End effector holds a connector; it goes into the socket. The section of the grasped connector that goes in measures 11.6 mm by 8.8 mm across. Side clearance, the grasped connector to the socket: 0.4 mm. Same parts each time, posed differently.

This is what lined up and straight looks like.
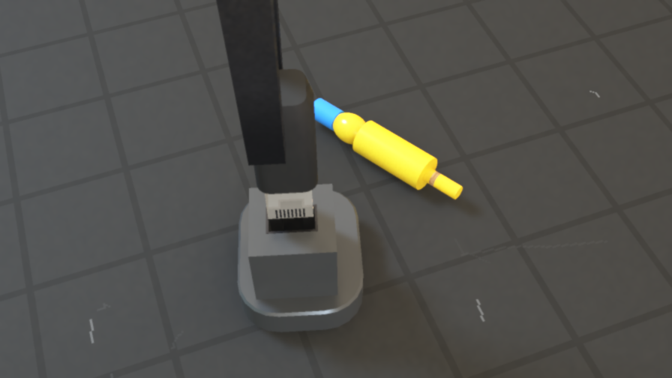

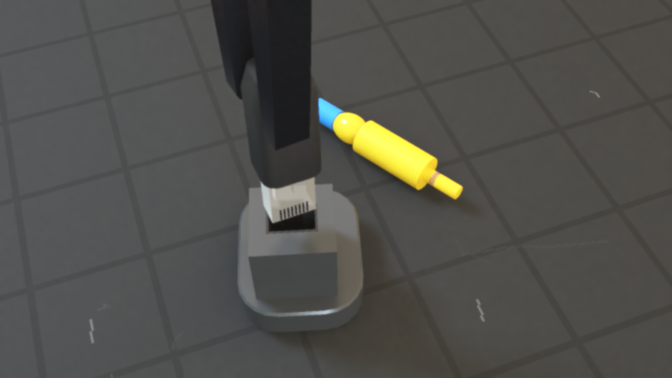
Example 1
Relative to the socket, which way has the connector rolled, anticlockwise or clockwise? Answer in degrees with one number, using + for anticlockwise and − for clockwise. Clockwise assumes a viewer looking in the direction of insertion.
20
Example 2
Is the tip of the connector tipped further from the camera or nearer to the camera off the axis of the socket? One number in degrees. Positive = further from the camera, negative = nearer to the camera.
-6
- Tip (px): (289, 207)
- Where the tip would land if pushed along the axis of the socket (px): (292, 229)
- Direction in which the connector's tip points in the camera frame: [0.02, 0.69, 0.72]

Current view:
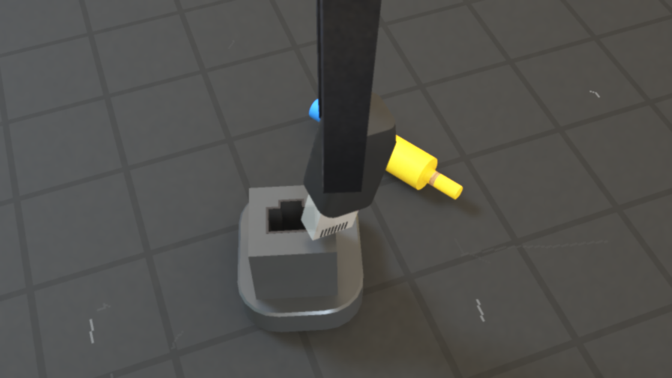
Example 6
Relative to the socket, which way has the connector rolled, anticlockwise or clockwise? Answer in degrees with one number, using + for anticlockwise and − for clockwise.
24
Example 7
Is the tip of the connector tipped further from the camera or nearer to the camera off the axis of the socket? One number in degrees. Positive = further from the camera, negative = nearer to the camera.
3
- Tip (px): (326, 223)
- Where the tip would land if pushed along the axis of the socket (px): (326, 231)
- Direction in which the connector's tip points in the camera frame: [-0.18, 0.57, 0.80]

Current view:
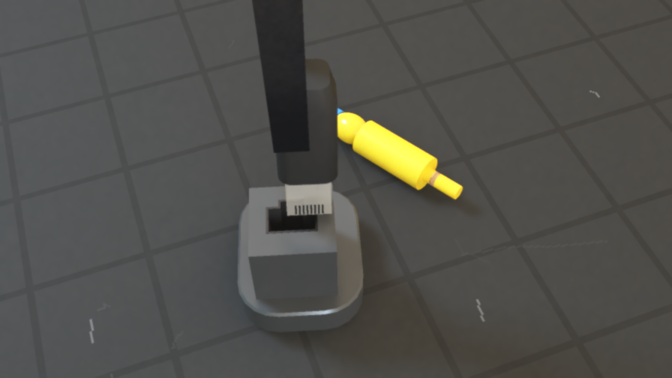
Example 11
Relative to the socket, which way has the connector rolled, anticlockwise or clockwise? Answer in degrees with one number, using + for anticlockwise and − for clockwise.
0
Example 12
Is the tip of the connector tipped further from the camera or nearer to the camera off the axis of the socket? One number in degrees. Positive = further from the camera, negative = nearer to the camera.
-6
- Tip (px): (309, 205)
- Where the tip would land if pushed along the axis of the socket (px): (309, 210)
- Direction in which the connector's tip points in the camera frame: [0.01, 0.68, 0.73]

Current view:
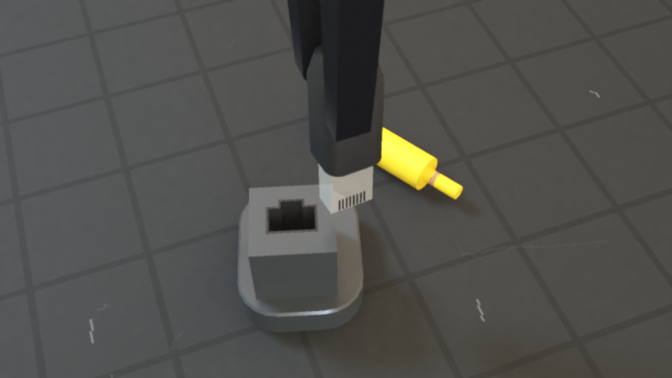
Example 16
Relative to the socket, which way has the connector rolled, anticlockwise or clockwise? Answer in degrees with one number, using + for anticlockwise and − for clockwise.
24
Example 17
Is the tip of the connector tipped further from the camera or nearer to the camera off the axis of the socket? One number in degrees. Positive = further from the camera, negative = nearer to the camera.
-8
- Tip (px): (345, 198)
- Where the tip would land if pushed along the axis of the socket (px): (345, 220)
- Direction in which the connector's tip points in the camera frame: [0.02, 0.72, 0.70]

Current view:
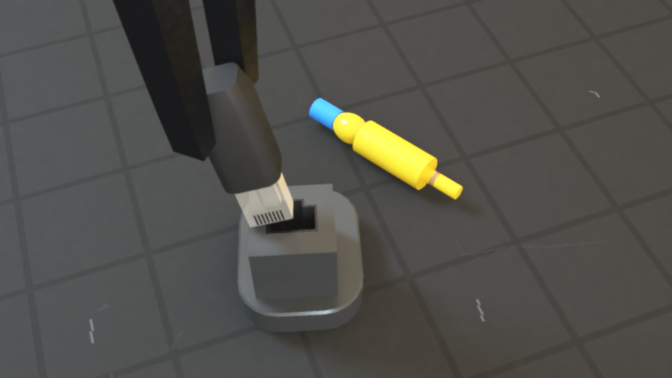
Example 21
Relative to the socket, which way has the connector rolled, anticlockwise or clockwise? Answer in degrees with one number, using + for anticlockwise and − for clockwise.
0
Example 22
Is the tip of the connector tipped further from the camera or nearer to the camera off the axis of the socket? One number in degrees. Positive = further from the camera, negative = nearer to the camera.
-12
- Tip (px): (272, 214)
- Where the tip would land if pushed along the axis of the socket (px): (272, 219)
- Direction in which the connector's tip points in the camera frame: [0.26, 0.72, 0.65]

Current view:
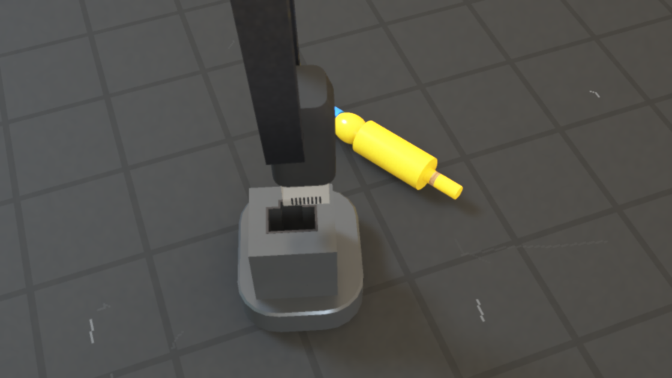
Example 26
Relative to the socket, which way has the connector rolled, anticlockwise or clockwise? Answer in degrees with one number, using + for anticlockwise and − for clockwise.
0
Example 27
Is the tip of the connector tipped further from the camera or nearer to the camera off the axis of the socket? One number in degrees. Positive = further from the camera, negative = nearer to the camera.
7
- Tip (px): (306, 193)
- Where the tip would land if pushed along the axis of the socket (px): (307, 218)
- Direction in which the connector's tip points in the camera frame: [0.01, 0.50, 0.86]

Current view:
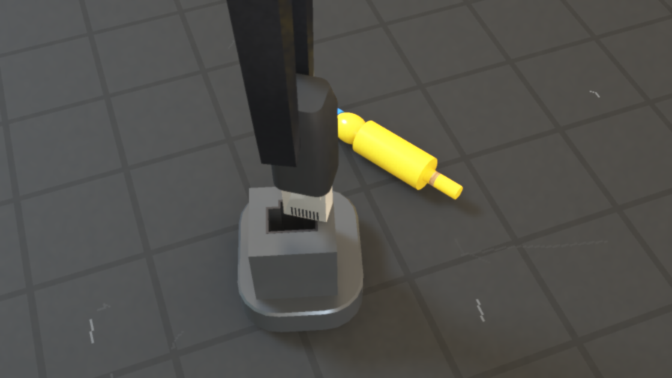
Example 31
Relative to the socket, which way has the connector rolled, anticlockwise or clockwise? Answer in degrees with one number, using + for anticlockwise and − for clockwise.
-18
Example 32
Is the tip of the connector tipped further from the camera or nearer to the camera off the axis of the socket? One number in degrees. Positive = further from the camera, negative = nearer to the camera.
0
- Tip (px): (308, 208)
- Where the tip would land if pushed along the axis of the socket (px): (308, 209)
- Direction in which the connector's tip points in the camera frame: [0.02, 0.61, 0.79]
